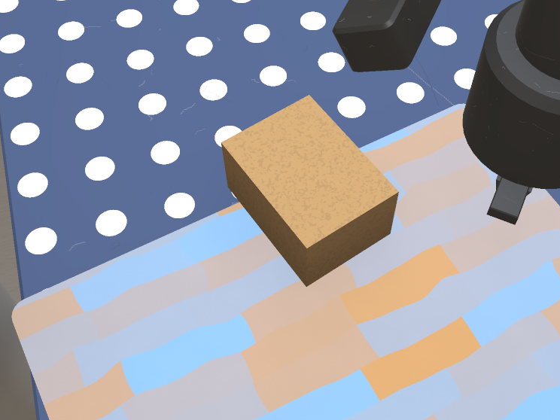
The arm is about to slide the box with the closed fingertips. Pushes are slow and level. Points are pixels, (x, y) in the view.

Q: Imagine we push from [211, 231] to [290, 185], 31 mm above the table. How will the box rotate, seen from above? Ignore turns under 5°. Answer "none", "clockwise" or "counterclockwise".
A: none
